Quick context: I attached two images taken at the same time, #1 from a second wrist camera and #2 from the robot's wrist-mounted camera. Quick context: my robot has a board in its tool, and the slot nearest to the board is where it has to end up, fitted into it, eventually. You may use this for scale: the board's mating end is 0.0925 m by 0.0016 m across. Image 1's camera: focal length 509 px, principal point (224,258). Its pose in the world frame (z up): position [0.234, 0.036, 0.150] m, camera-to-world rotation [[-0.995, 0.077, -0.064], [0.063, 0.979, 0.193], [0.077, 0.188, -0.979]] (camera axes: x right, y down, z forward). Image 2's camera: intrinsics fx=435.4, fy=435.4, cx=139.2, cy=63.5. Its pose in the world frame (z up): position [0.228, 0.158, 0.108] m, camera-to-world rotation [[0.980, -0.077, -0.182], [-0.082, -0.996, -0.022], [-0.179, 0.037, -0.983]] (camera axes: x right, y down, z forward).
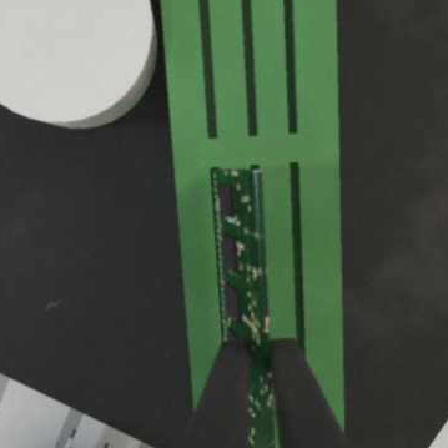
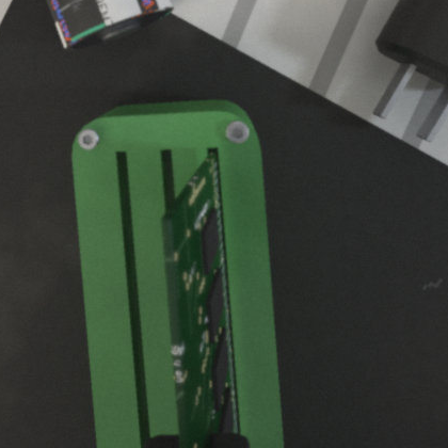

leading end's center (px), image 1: (225,318)
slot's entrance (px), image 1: (224,317)
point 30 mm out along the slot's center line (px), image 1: (233,352)
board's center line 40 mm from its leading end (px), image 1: (264,367)
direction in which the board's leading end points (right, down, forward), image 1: [-0.23, -0.17, 0.96]
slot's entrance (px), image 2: (226,326)
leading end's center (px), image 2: (226,333)
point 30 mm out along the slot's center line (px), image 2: (229,425)
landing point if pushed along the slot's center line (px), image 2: (226,327)
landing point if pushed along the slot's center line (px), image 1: (224,316)
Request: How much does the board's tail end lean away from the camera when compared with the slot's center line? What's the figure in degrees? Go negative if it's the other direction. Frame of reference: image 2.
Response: 0.5
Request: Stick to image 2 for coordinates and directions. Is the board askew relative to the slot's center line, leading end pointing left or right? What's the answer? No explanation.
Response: right
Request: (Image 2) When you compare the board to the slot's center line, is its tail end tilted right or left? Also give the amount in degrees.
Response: left, 8.9°
